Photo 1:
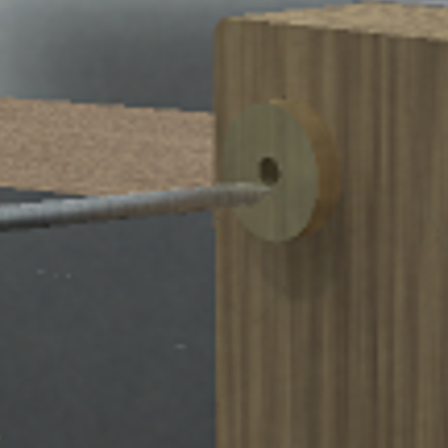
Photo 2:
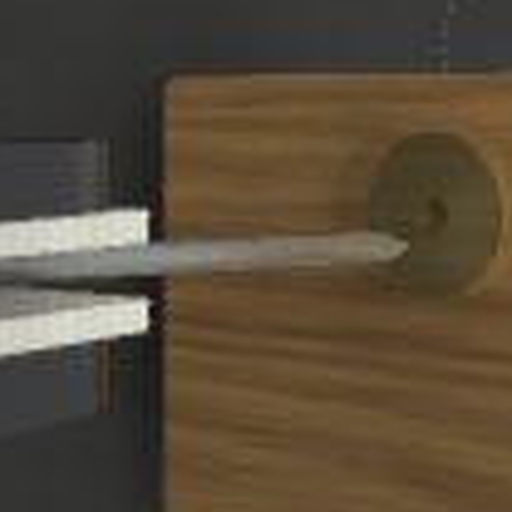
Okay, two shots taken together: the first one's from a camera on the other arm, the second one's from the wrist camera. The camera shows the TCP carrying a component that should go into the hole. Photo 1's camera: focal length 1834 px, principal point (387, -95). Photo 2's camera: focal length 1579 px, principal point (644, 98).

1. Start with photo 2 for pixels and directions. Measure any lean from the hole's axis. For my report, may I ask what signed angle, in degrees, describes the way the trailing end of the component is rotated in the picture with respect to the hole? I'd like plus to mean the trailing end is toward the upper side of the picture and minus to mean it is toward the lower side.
+3°

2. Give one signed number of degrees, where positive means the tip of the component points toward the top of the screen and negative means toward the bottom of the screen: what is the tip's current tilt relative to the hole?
-3

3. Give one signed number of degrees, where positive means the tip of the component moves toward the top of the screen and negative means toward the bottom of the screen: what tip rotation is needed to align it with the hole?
3

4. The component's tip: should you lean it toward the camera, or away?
toward

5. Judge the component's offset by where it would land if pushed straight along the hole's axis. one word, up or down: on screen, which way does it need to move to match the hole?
up

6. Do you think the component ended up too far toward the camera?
No

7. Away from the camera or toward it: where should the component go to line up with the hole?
Toward it

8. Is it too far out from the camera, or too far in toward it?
Too far out from the camera, 2.1 mm.
